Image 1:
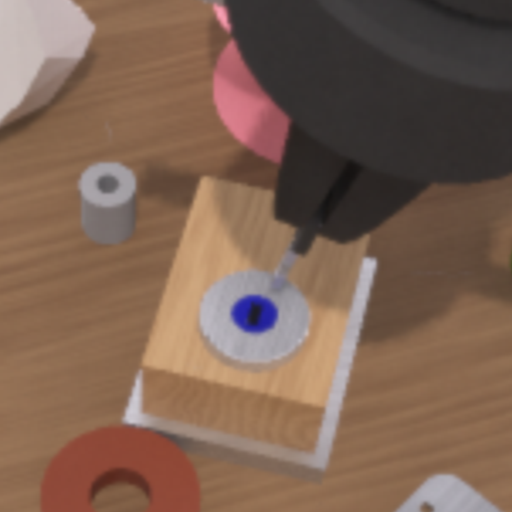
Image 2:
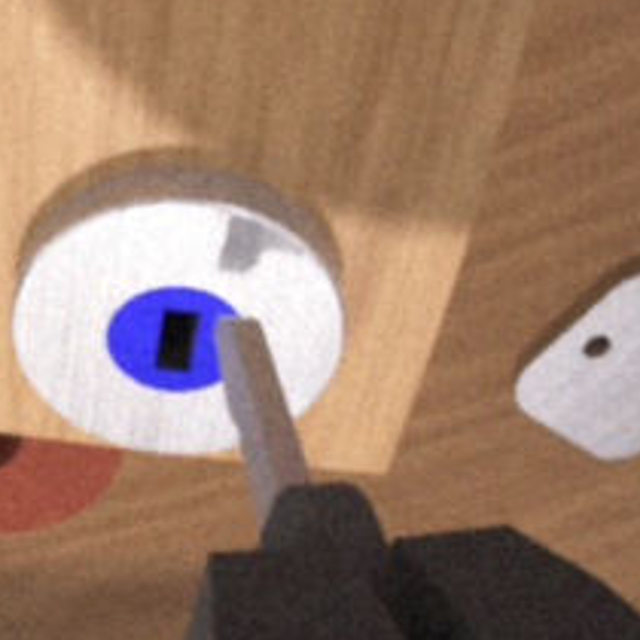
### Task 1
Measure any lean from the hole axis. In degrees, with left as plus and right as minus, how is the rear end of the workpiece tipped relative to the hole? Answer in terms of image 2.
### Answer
-11.7°
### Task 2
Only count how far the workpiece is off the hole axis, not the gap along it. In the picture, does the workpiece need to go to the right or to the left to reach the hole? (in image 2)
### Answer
It needs to go to the left.
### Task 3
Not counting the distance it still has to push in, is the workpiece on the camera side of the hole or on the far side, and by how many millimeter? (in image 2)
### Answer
On the camera side, 6 mm.
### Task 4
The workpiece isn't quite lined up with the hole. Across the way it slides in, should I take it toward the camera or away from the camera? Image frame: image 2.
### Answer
away
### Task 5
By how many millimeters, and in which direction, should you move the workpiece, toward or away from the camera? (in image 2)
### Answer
6 mm away from the camera
